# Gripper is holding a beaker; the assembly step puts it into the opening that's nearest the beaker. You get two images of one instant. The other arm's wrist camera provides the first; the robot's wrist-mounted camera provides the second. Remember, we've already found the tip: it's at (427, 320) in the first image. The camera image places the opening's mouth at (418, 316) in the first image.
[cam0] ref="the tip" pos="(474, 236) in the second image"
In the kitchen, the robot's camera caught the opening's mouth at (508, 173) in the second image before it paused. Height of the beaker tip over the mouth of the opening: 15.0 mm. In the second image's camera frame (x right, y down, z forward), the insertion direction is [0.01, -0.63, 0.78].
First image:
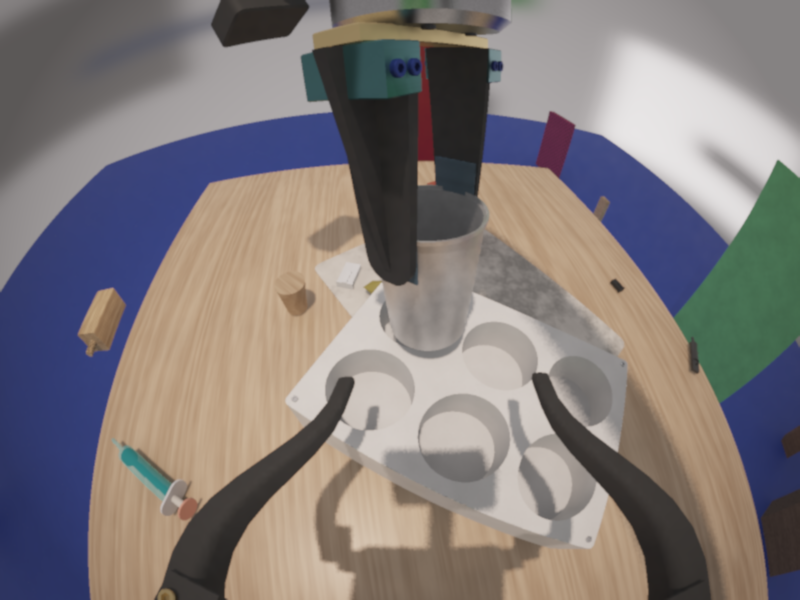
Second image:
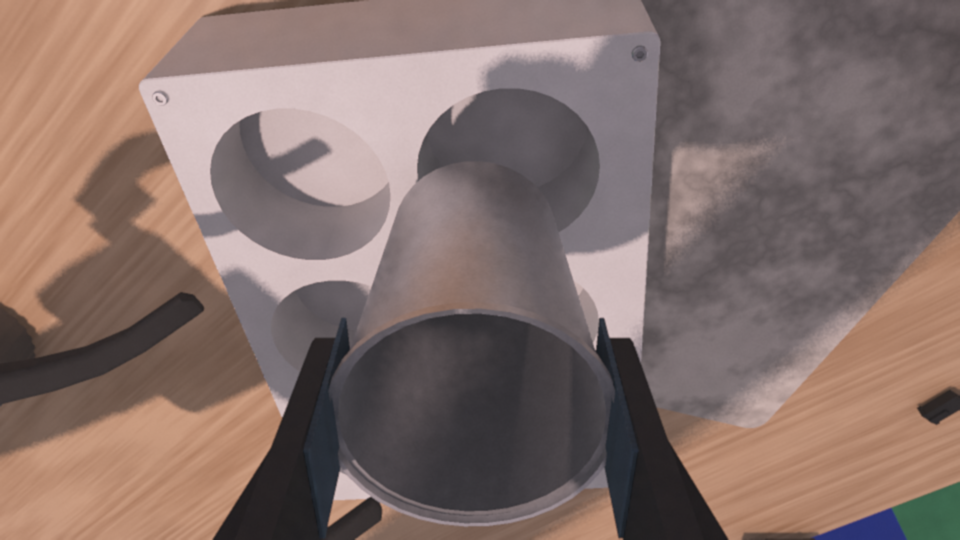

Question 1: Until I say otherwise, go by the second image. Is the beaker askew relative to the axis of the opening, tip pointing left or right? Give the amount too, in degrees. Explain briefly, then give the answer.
Tip at (474, 236)
50 mm back along its center line: (473, 339)
If it were straight, that would be at (470, 359)
The difference has a component of 3.2 px right
At about 4.2 px/mm, that's 3.2 / 4.2 = 0.8 mm
Its tail end leans asin(0.8 / 50) = 1° that way, so its tip points left
Answer: left, 1°
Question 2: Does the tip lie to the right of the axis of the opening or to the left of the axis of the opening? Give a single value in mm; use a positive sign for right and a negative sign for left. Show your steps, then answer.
Tip at (474, 236), opening at (508, 173)
Gap along the axis ≈ 15.0 mm
Pushed straight in, it lands at (475, 208)
Its miss has a component of 32.3 px left
Scale that way ≈ 3.26 px/mm
Offset = 32.3 / 3.26 = 9.9 mm
Answer: -9.9
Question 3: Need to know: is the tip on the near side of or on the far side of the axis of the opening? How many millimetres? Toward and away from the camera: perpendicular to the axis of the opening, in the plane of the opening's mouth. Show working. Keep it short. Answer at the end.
The second image: tip at (474, 236), opening at (508, 173)
The first image: tip at (427, 320), opening at (418, 316)
Let g be the gap along the axis, d the offset away from the second image's camera, and s the offset to the right in the second image
s ≈ -9.9 mm
In the second image it looks 18.0 mm out along the axis: 0.52 g + 0.85 d + 0.04 s = 18.0
In the first image it looks -2.0 mm out along the axis: 0.62 g - 0.35 d + 0.7 s = -2.0
Solving: g = 15.0 mm, d = 12.5 mm
Answer: far side, 12.5 mm
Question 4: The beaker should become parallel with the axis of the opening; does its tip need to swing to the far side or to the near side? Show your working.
If it were straight, the beaker would be seen about 36° from end-on
It's seen about 29° from end-on
Its tail end leans 36 - 29 = 7° to the near side, so its tip points to the far side
Answer: near side
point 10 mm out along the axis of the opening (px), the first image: (419, 307)
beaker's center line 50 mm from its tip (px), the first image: (428, 257)
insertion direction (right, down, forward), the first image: [-0.04, 0.66, 0.75]
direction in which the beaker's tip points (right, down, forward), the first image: [0.06, 0.72, 0.69]
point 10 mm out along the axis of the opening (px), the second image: (508, 191)
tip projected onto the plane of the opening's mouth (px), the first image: (425, 334)
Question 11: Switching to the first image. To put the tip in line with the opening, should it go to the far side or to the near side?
far side
